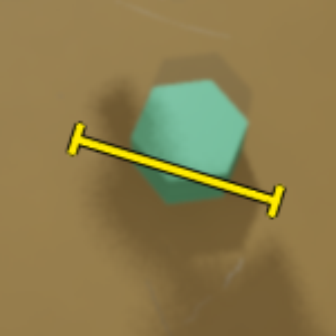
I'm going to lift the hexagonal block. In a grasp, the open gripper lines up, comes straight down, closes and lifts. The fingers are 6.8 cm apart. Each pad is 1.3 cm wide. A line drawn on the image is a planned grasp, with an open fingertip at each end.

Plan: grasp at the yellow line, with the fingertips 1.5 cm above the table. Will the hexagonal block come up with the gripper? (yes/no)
yes
